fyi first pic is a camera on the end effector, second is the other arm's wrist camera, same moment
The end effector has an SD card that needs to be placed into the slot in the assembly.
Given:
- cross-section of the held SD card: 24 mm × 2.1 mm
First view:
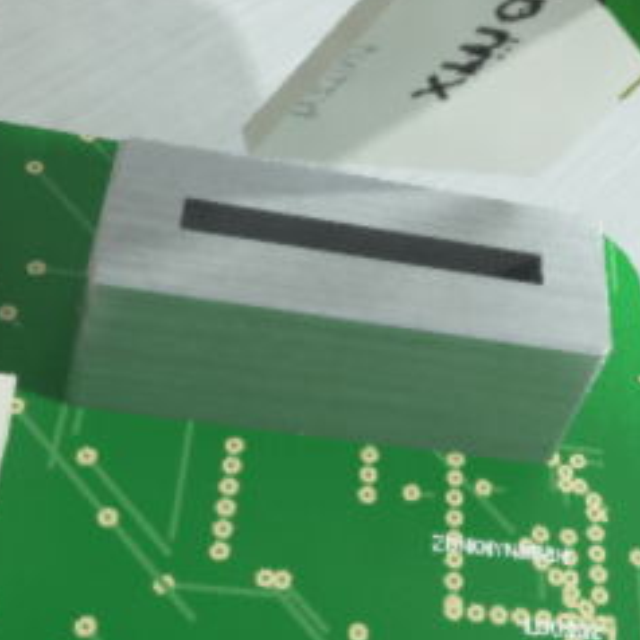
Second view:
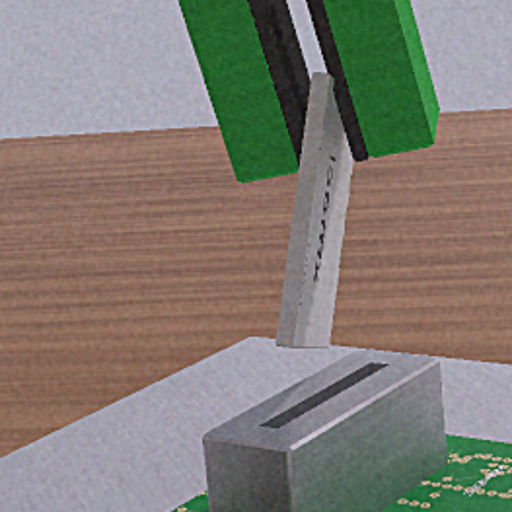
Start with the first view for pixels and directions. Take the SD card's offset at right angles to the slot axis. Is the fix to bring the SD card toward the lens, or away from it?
Toward the lens, 3 mm.

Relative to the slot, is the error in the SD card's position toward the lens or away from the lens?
Away from the lens

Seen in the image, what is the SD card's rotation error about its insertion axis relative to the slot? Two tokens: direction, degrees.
anticlockwise 23

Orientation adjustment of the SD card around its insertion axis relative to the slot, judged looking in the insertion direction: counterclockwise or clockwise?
clockwise

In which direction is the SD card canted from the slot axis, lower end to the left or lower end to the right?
Left

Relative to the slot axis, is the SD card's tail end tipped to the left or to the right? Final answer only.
Right

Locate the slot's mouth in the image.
(368, 242)

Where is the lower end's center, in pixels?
(398, 156)

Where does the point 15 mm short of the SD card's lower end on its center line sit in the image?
(531, 26)

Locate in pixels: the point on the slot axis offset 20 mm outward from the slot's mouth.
(444, 30)

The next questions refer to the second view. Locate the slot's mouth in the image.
(327, 393)

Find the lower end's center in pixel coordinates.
(303, 347)

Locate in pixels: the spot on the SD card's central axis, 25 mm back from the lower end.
(330, 143)

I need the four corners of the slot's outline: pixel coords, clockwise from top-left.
(258, 425), (370, 362), (389, 364), (278, 428)

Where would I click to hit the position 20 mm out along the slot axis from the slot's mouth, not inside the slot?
(312, 231)

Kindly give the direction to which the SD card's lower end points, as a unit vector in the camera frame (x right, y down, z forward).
[-0.13, 0.98, -0.15]

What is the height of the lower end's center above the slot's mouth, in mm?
5 mm

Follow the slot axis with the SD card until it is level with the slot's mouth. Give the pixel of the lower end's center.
(307, 389)

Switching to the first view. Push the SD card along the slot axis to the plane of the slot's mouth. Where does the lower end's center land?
(380, 206)

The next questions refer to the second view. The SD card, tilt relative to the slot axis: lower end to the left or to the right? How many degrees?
Left, 13°

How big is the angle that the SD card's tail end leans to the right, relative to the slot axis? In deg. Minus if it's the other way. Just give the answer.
13
